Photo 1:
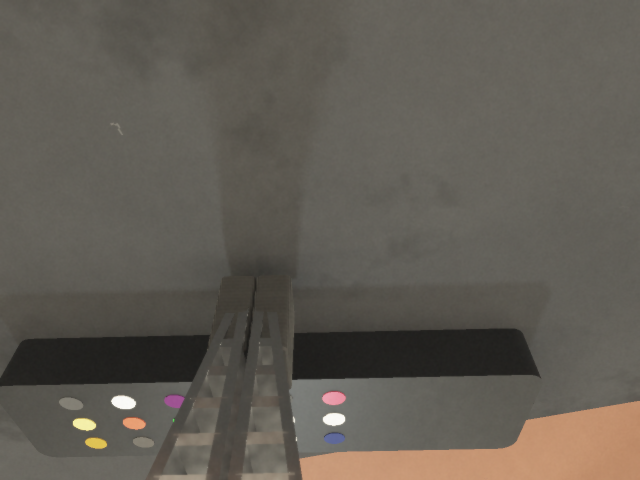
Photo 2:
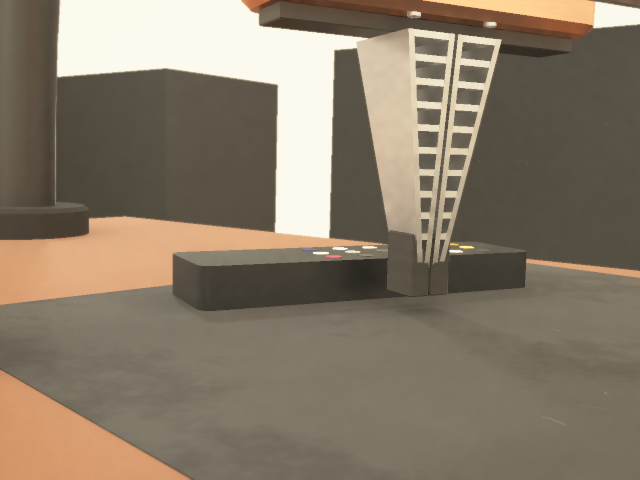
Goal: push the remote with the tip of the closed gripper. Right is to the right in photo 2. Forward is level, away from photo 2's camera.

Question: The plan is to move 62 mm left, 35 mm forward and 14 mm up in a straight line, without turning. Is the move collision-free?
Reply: No.
